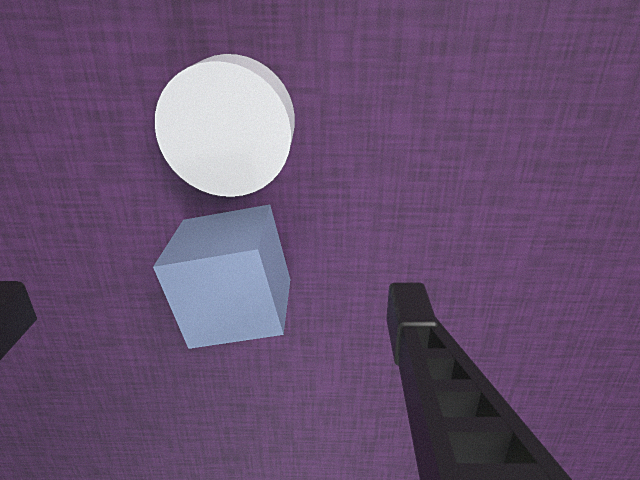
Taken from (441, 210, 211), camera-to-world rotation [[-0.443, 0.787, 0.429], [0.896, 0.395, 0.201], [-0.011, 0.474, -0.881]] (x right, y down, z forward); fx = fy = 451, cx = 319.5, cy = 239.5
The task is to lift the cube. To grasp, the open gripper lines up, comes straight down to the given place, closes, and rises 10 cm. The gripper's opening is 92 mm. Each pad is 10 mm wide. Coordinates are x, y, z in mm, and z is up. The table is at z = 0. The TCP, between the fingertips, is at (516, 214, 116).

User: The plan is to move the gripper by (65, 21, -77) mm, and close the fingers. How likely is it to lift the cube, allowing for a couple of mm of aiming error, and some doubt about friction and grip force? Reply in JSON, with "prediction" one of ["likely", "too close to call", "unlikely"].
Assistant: {"prediction": "likely"}

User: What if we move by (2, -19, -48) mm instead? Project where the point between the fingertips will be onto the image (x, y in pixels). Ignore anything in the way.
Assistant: (185, 201)

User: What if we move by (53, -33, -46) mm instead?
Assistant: (107, 300)

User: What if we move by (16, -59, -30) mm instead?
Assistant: (30, 211)

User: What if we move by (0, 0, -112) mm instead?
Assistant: (262, 162)

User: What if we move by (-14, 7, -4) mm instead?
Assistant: (256, 263)

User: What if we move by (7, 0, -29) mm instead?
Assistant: (221, 264)

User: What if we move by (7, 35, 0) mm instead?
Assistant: (317, 365)

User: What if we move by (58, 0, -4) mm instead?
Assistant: (150, 425)
